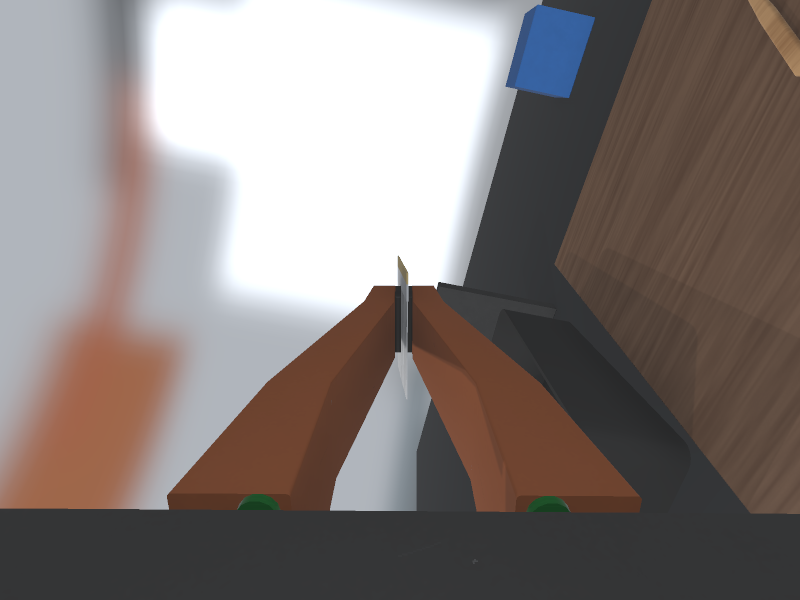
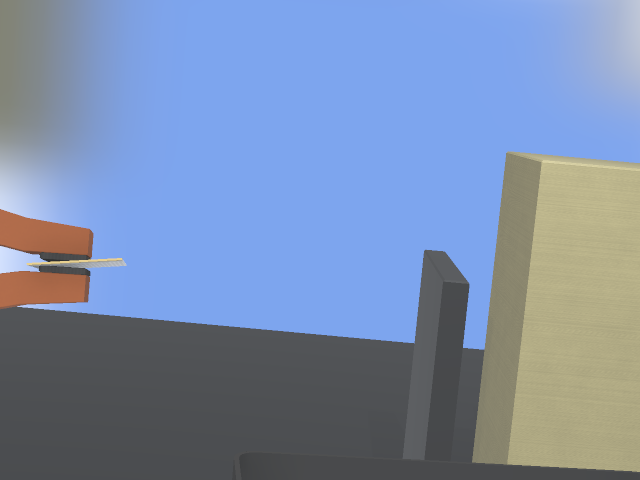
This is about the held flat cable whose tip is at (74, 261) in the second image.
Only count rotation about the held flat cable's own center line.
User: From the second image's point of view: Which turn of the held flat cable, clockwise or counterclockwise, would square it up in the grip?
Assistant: clockwise
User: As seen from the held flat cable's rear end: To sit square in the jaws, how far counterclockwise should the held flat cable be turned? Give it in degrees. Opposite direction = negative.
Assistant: 7
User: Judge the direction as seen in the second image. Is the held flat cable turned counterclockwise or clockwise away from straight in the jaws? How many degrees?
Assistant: 7 degrees counterclockwise
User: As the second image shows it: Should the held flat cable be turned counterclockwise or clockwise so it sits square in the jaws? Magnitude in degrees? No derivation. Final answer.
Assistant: 7 degrees clockwise
